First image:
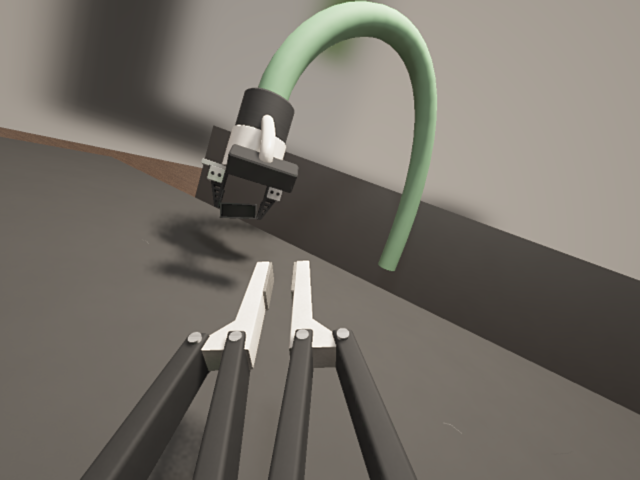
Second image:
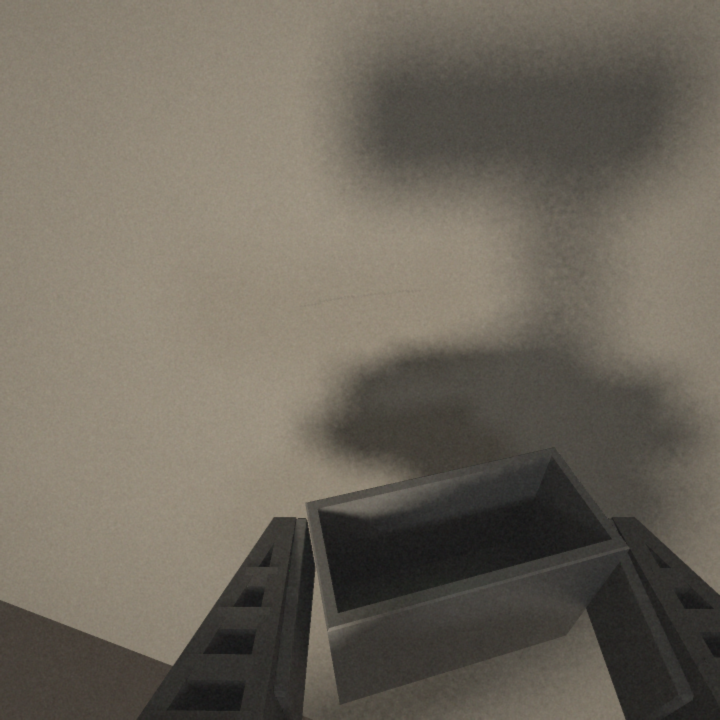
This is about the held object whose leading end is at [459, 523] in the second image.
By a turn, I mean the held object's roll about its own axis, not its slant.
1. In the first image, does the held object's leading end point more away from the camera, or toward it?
toward
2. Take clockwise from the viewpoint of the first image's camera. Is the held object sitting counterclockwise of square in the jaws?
yes
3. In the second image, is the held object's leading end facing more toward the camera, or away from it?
toward
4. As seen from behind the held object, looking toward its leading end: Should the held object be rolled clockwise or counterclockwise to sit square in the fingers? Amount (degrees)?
15 degrees counterclockwise
